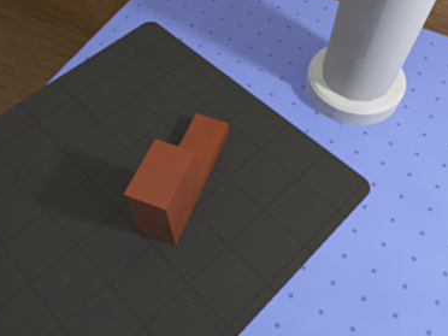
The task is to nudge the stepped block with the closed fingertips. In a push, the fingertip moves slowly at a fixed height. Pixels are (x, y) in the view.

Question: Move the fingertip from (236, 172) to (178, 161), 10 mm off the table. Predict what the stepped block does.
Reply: It slides, and turns counterclockwise by about 30° (seen from above).
